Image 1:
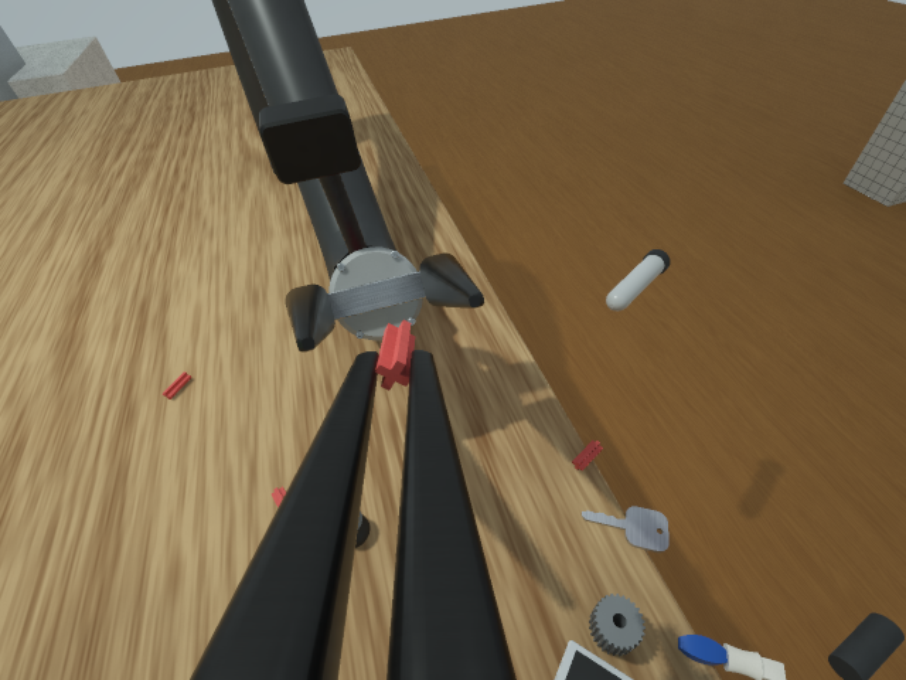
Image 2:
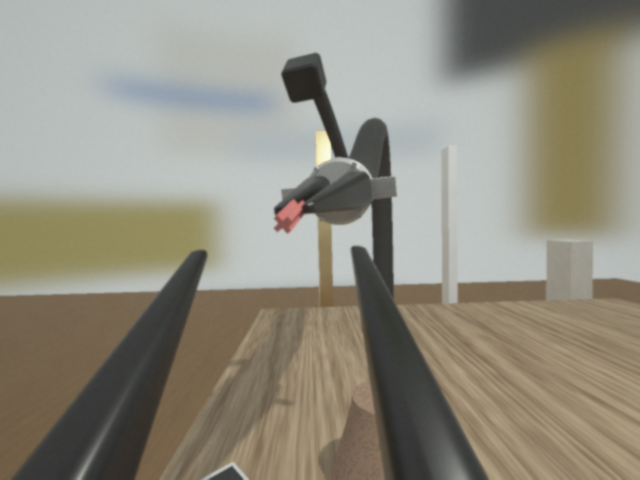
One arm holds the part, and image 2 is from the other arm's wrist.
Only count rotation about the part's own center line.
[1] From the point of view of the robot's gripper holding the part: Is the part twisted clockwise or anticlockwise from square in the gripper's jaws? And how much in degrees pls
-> clockwise, 31°
